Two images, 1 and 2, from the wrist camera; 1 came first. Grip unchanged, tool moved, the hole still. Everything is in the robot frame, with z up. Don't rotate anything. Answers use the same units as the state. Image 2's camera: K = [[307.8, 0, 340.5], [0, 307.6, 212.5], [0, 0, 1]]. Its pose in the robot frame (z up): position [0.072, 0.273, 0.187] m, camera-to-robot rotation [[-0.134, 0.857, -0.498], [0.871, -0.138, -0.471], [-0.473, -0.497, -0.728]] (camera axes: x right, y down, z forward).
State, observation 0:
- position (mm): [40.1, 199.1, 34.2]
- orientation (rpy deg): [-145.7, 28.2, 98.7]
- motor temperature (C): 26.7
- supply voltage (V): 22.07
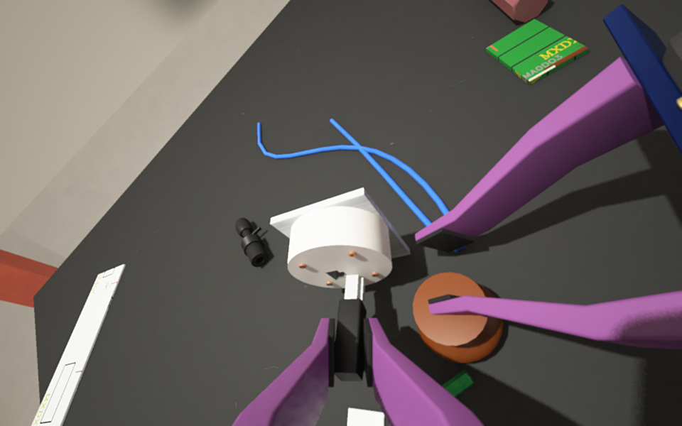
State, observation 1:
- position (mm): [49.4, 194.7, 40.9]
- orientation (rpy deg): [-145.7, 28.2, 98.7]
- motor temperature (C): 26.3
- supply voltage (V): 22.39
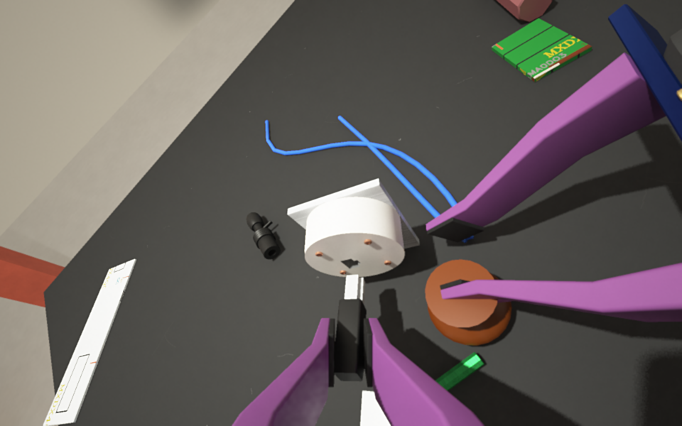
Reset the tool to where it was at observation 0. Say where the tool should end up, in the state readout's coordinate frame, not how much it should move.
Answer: [40.1, 199.1, 34.2]
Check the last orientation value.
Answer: [-145.7, 28.2, 98.7]
